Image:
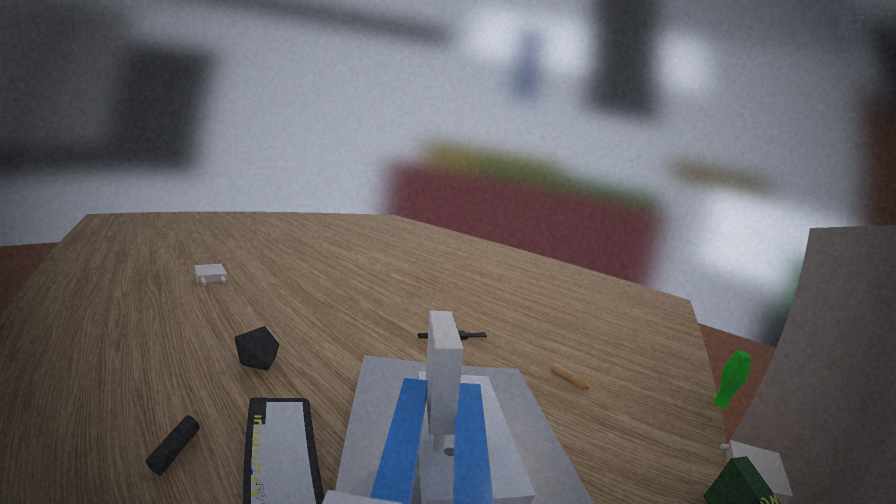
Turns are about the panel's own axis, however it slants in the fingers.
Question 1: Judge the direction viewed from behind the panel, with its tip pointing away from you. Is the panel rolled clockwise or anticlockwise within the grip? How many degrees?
7° anticlockwise
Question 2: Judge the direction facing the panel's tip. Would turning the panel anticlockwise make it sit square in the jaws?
yes
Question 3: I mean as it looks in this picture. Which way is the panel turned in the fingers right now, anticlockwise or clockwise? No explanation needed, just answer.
anticlockwise
